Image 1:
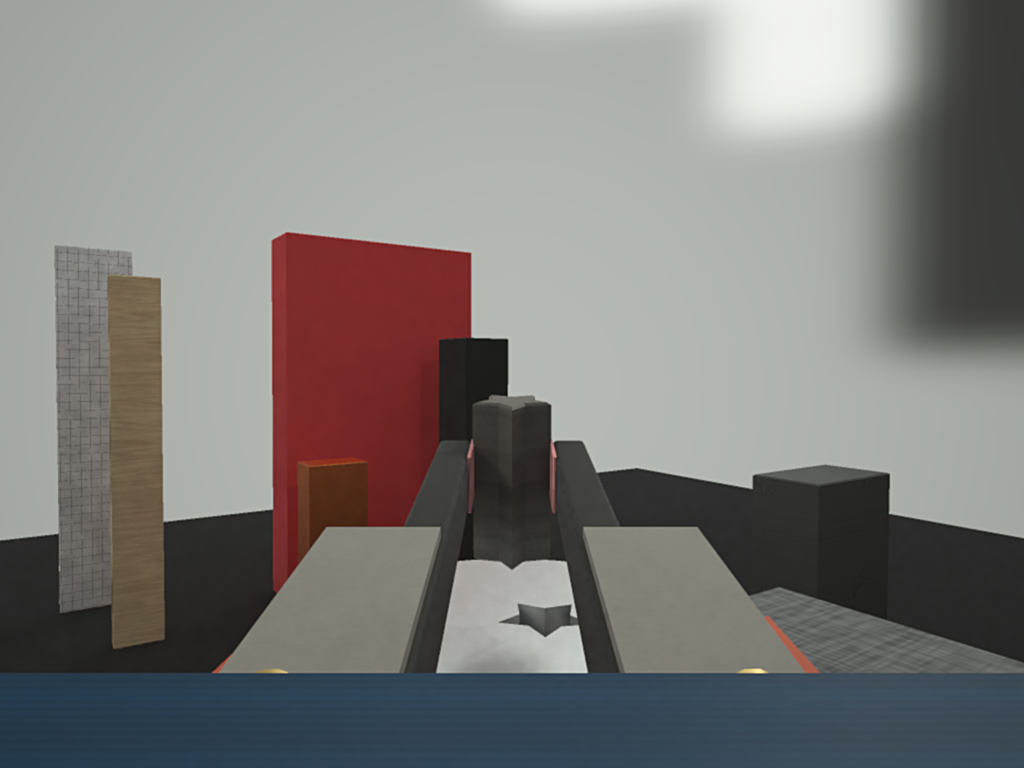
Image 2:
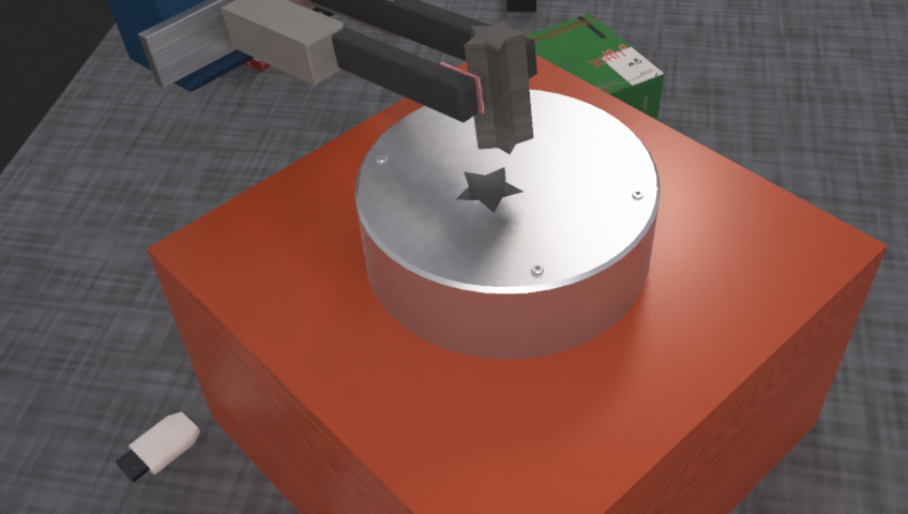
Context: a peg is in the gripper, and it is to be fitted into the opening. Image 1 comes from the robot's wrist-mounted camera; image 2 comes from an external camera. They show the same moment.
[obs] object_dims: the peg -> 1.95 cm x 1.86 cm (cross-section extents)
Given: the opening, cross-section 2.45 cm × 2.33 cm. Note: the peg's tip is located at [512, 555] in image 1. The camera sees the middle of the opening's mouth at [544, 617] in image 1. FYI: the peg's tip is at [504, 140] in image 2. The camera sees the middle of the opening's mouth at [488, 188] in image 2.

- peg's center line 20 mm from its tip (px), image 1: [512, 481]
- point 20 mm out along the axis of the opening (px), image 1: [545, 541]
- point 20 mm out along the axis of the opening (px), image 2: [487, 144]
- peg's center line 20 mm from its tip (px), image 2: [498, 90]
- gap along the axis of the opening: 16 mm
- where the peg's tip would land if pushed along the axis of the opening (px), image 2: [504, 175]
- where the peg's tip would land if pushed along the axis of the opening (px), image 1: [511, 617]

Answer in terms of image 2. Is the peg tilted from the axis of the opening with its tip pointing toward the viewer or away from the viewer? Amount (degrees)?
5° toward

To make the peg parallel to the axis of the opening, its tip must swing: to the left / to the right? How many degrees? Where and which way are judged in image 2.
5° left

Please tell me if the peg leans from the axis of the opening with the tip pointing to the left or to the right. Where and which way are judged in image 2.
right

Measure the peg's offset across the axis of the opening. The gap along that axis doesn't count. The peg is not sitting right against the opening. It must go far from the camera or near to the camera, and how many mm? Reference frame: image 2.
Near to the camera, by 6 mm.

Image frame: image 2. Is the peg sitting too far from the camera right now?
Yes

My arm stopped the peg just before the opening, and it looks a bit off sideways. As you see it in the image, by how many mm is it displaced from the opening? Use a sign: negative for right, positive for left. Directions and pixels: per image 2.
-6 mm

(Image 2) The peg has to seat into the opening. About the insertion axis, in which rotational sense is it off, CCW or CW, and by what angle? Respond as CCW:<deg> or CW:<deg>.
CCW:2

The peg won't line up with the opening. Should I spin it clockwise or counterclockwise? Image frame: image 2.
Spin it 2° clockwise.
